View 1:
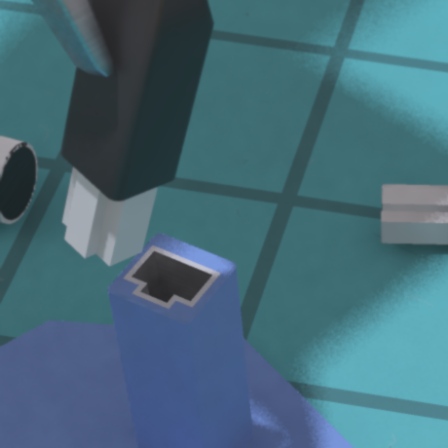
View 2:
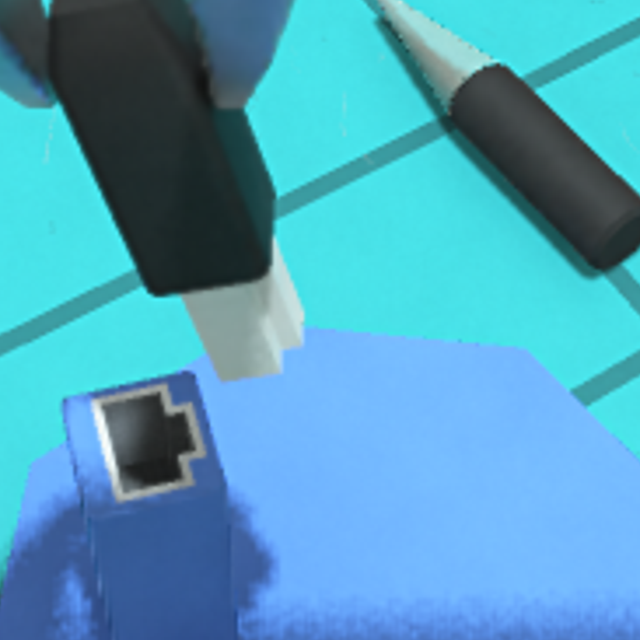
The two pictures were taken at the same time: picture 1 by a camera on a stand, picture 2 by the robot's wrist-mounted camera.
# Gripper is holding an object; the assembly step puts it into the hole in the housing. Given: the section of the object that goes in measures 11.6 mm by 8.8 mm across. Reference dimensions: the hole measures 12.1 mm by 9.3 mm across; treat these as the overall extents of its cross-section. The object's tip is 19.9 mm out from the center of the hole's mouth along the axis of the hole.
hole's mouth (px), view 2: [141, 442]
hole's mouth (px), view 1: [172, 275]
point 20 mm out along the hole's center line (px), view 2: [128, 346]
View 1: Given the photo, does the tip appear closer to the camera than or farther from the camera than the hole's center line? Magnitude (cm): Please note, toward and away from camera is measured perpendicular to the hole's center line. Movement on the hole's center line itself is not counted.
closer, 0.84 cm
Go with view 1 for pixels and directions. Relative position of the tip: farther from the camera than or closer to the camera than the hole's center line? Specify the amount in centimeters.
closer, 0.84 cm
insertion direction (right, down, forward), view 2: [-0.01, 0.66, 0.75]
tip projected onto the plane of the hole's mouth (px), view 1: [117, 321]
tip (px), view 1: [101, 238]
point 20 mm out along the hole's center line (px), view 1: [160, 192]
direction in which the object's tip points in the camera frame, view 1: [-0.31, 0.69, 0.65]
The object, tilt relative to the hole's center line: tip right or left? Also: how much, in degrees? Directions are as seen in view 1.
left, 17 deg
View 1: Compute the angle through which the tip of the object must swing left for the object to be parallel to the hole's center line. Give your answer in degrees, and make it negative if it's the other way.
-17
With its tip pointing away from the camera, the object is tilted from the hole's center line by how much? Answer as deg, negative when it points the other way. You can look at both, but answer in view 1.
-1
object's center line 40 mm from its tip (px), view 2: [135, 59]
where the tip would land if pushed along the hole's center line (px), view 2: [258, 433]
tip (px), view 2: [253, 338]
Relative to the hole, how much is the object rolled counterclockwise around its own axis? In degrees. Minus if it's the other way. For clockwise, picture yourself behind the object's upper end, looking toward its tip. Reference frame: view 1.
-16
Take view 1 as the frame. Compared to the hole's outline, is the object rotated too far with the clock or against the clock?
with
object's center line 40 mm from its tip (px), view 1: [147, 33]
